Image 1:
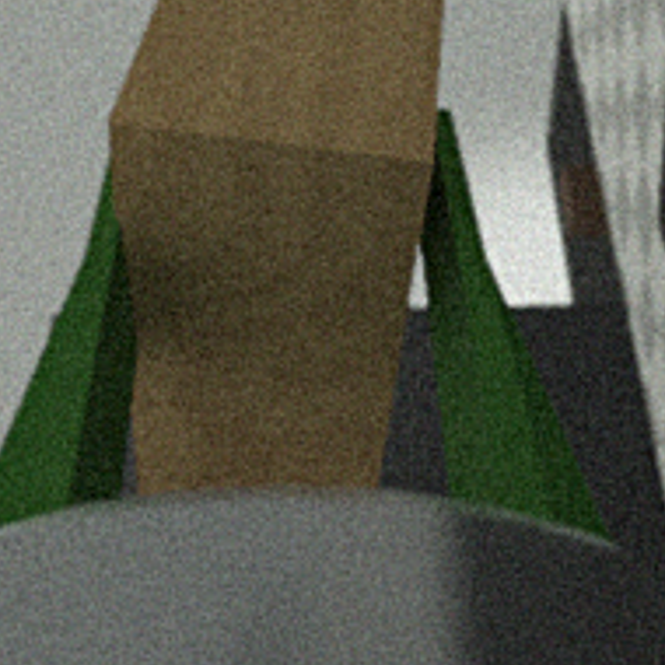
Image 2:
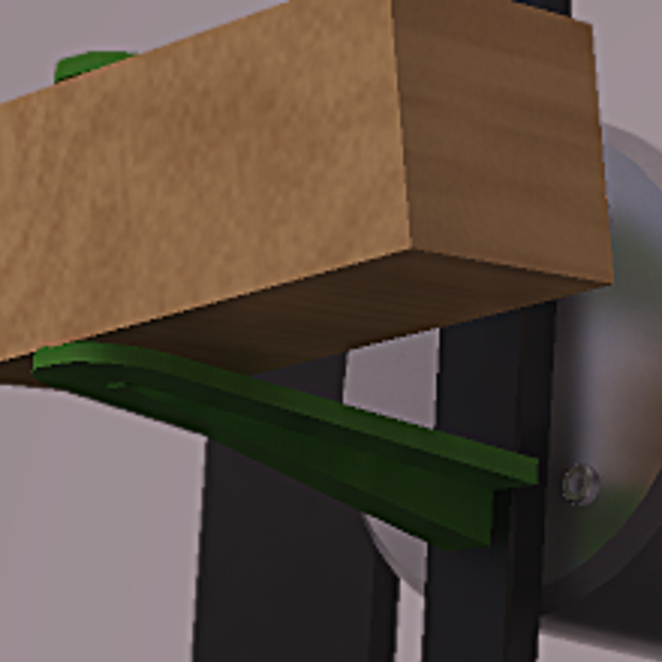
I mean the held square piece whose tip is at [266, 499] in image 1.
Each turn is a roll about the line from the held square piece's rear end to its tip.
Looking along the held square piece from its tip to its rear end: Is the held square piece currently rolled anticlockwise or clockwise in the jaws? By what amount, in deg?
8° anticlockwise
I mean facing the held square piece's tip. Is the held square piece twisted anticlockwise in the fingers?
yes
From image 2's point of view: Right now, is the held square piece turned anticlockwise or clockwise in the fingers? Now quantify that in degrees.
8° anticlockwise
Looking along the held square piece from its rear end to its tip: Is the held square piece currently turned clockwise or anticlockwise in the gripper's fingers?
clockwise
